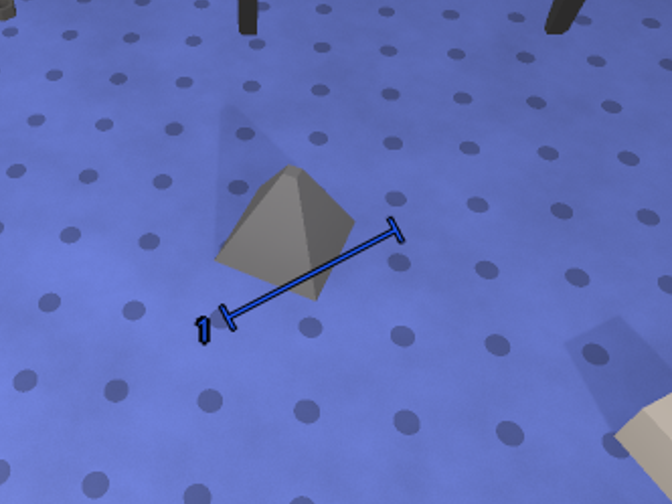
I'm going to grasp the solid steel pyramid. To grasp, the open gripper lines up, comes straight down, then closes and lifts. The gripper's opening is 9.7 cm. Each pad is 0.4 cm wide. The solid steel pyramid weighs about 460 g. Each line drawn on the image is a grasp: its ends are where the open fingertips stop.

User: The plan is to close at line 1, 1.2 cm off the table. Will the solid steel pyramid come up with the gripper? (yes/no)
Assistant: no
